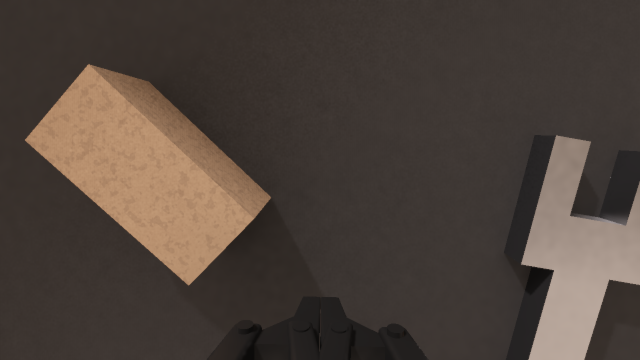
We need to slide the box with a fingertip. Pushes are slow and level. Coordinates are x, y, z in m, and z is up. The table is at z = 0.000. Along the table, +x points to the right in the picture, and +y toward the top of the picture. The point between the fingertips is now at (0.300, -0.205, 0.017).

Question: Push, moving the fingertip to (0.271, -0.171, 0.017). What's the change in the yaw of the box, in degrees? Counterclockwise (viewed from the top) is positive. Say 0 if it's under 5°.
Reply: 0
